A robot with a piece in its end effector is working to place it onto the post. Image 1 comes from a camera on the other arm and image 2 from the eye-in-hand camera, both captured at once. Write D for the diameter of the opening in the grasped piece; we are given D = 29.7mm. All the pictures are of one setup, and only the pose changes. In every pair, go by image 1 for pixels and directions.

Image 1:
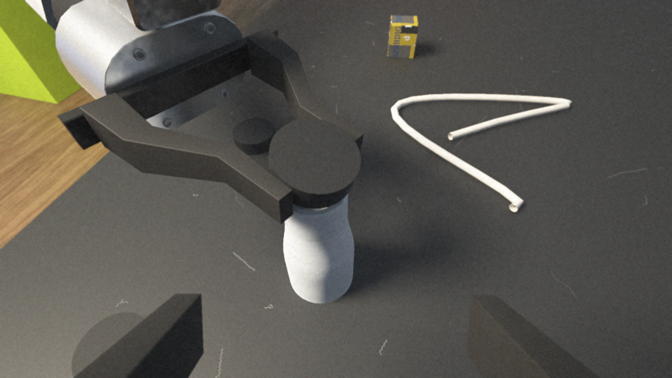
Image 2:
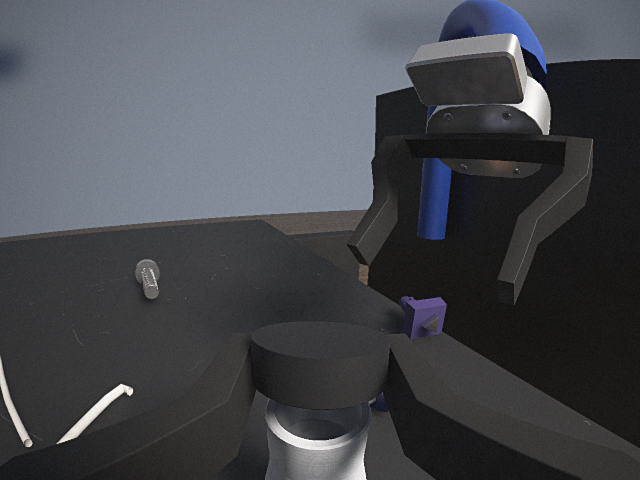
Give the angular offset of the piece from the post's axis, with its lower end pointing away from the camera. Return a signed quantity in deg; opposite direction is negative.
13

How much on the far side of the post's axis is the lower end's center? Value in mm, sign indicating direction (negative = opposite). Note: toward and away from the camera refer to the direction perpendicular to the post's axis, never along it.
-0.1

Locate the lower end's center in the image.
(312, 170)

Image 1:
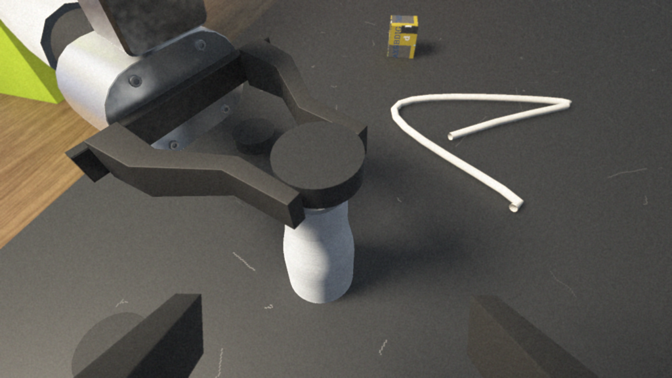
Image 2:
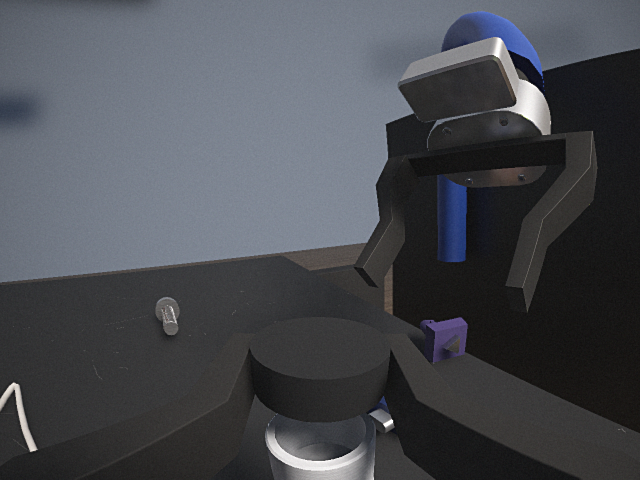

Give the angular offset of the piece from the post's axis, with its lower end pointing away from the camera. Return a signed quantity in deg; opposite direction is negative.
3

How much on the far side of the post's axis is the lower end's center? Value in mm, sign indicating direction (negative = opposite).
-3.7

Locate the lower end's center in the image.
(320, 173)

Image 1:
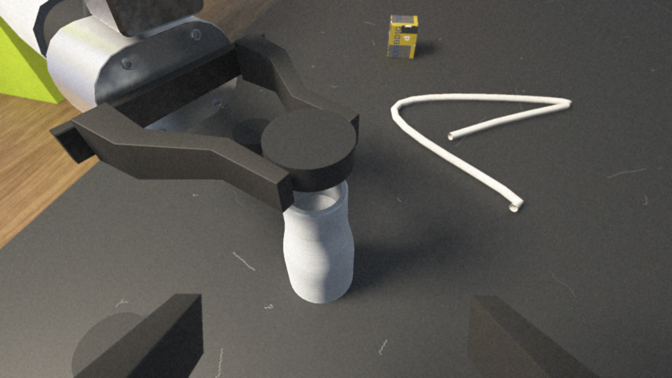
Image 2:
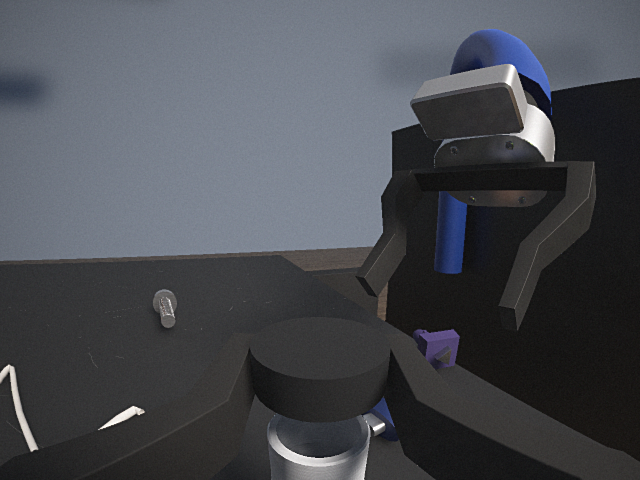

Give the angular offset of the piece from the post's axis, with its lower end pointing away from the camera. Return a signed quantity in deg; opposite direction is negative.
0

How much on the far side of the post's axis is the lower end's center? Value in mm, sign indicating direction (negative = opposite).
0.0

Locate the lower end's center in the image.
(310, 159)
